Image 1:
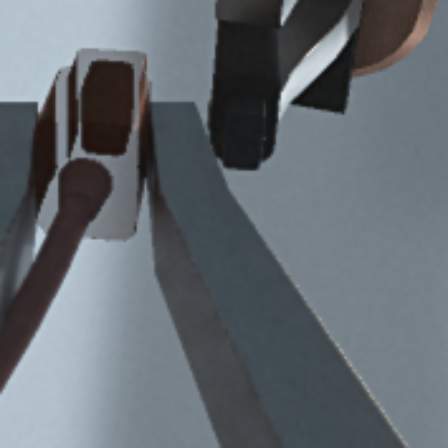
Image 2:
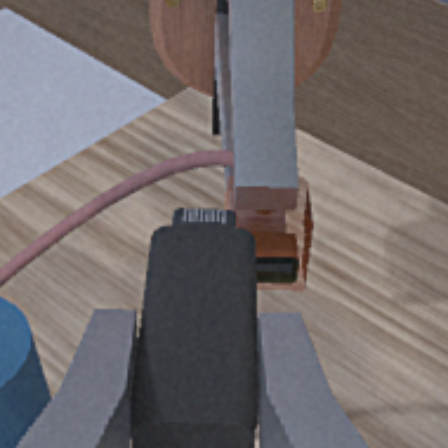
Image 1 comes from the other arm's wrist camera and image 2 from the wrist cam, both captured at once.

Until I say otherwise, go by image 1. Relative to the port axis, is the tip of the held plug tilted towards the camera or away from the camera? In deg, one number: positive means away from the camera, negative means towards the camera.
-1
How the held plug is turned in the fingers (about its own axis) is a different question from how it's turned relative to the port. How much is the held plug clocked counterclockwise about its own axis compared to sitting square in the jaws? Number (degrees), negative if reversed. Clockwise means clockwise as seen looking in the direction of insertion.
0
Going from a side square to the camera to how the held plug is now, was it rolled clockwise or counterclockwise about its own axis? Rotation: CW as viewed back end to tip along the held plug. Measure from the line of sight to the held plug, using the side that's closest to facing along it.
counterclockwise
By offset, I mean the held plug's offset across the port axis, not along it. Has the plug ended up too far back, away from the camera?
Yes
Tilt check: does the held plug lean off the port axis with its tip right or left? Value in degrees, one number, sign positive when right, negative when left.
0
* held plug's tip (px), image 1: (243, 142)
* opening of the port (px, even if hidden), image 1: (111, 95)
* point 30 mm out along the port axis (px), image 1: (134, 16)
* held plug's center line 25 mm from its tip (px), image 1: (244, 78)
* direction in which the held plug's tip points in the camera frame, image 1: [-0.14, 0.48, -0.87]
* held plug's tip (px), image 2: (204, 223)
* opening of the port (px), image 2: (270, 270)
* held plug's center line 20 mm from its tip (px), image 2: (200, 300)
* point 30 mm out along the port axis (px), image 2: (279, 379)
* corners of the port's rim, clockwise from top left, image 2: (243, 256), (300, 257), (297, 284), (242, 282)
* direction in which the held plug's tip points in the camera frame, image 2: [0.03, -0.70, 0.72]
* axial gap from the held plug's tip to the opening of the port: 13.0 mm
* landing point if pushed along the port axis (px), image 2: (204, 181)
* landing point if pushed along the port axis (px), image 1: (241, 184)
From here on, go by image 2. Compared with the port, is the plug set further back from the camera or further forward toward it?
Further forward
